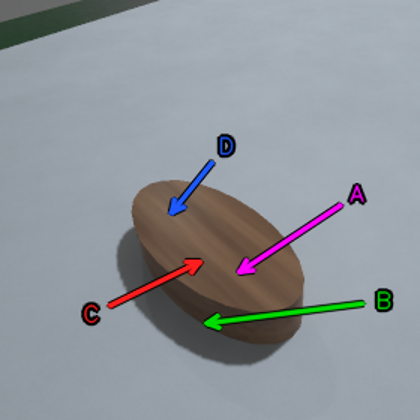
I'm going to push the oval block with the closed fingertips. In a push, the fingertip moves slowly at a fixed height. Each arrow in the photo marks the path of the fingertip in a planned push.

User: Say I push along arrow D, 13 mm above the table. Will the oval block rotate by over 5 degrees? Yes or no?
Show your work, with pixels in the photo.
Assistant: The push goes from (211, 162) to (171, 212).
In the photo, it goes mostly down.
The center of mass is at (211, 251). Projected to the push's height, it's at (210, 244).
The push's line passes left of the center of mass.
Pushing down, left of the center of mass, turns it counterclockwise.
Answer: Yes
